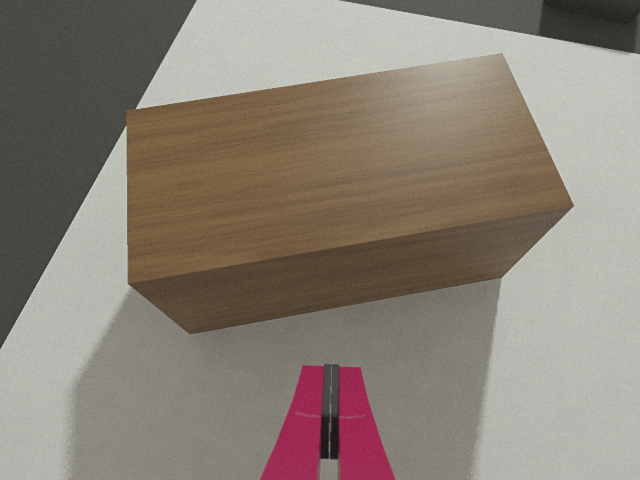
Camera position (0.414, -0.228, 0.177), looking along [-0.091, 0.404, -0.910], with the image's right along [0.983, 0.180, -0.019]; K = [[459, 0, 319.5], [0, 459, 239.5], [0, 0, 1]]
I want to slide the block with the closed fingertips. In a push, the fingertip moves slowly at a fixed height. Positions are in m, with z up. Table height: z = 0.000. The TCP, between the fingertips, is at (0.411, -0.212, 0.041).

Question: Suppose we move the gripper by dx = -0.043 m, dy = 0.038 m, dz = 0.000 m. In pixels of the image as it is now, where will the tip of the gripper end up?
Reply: (221, 240)

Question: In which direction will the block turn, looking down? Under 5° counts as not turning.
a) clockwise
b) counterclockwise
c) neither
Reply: a
